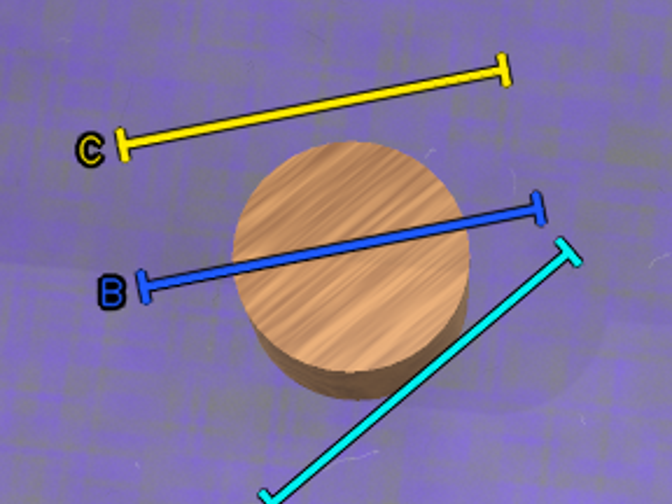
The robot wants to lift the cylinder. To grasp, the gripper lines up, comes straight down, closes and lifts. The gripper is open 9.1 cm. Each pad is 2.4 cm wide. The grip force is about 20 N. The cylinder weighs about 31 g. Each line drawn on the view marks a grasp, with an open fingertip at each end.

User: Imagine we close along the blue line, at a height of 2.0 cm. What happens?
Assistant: It's held firmly, and lifts cleanly.
